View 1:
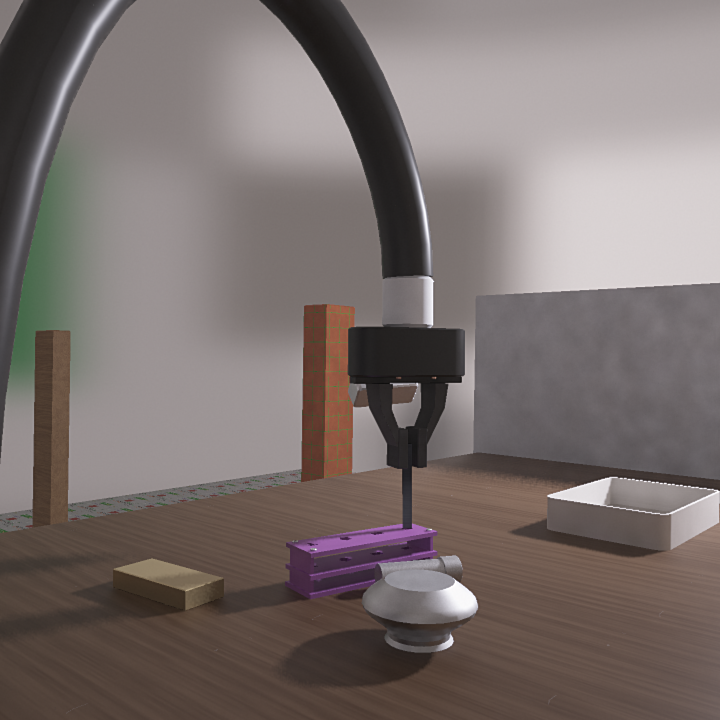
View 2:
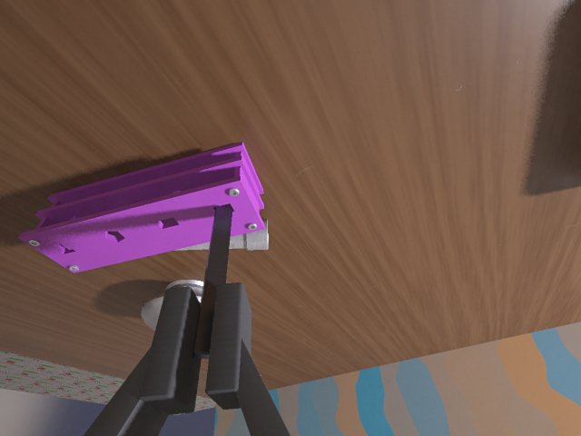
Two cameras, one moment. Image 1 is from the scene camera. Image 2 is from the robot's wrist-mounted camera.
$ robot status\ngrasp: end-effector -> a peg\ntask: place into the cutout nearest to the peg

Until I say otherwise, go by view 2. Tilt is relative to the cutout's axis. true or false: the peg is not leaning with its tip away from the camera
false
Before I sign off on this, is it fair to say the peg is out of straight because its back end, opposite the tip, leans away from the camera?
No
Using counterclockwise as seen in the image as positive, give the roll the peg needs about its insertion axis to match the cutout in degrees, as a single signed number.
37.6
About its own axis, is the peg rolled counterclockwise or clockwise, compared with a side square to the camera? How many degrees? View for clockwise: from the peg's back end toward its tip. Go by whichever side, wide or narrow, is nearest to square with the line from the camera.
Clockwise, 8.9°
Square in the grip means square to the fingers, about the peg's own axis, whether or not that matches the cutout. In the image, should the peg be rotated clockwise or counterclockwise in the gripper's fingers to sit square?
counterclockwise
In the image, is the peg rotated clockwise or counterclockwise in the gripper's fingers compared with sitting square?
clockwise
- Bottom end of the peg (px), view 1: (407, 528)
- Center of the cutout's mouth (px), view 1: (407, 528)
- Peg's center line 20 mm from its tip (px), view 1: (407, 505)
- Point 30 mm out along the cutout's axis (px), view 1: (407, 494)
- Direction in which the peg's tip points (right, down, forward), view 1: [0.00, 1.00, -0.04]
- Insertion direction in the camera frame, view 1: [-0.02, 1.00, 0.00]
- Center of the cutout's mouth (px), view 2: (223, 209)
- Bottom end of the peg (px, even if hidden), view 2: (223, 209)
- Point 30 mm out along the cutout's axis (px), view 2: (218, 255)
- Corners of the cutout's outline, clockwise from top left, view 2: (213, 207), (230, 203), (234, 211), (218, 215)
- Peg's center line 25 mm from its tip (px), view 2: (219, 246)
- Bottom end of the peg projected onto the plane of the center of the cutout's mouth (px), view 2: (224, 209)
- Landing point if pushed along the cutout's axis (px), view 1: (407, 528)
